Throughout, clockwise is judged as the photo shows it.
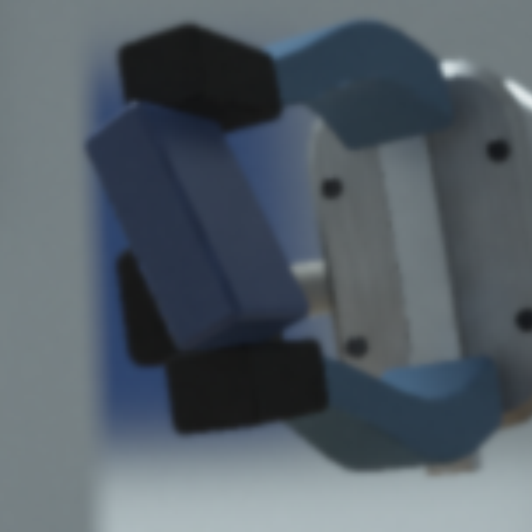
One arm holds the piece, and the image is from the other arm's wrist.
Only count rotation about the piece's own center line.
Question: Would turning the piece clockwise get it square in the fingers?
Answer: Yes
